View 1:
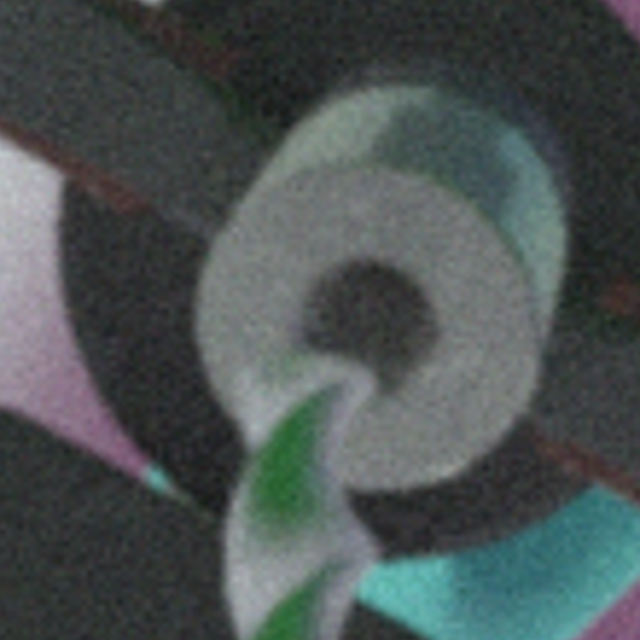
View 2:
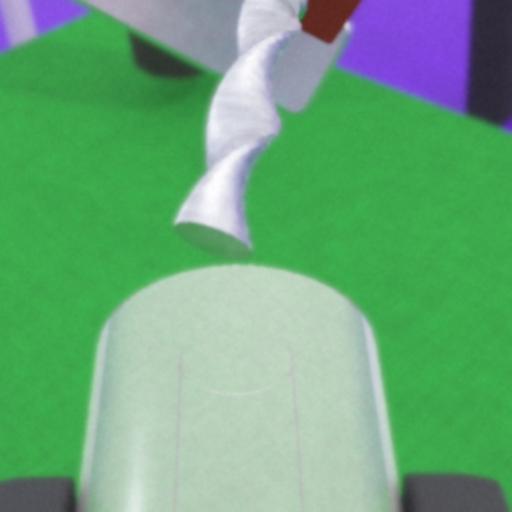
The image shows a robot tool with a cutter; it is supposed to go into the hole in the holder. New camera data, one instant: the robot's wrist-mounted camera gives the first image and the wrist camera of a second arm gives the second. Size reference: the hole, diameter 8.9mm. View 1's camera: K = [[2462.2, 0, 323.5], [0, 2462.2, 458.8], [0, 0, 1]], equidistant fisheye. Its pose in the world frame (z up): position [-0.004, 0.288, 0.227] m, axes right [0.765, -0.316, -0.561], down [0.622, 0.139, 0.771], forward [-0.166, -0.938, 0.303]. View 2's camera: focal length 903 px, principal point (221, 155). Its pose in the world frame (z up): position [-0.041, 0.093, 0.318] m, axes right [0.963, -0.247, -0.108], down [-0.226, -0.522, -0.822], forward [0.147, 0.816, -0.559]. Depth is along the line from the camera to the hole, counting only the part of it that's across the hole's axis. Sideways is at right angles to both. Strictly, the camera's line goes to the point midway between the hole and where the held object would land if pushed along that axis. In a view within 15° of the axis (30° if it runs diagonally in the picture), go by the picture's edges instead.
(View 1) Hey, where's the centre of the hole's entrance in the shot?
(366, 329)
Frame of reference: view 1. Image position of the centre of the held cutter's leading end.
(307, 380)
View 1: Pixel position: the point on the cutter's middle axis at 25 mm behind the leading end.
(301, 603)
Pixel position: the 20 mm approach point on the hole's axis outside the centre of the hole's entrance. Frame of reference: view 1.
(313, 448)
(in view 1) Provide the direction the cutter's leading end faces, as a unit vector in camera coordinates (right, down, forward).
[0.01, -0.46, 0.89]
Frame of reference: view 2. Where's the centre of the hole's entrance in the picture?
(236, 356)
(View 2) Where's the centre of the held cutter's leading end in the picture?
(213, 241)
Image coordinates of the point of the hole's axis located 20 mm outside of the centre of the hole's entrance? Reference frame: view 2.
(233, 185)
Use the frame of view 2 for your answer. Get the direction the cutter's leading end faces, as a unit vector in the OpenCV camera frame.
[-0.18, 0.64, -0.75]
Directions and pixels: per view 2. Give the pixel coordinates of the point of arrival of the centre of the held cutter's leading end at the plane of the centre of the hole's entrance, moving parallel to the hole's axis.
(211, 360)
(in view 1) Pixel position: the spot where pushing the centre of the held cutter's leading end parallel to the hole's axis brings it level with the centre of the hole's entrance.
(343, 307)
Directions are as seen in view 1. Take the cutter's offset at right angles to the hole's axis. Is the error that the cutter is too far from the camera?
No
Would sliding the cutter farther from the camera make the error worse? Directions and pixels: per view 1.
No
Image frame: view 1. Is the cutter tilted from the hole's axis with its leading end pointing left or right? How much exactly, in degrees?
Left, 10°
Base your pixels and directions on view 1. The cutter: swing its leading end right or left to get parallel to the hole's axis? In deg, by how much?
Right, 10°
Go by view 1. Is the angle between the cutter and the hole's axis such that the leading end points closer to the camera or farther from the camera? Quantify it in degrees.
Closer, 1°
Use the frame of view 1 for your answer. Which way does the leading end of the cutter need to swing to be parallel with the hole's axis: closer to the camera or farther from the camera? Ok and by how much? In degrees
Farther, 1°
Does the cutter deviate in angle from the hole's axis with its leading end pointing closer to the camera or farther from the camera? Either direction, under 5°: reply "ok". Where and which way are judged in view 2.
ok
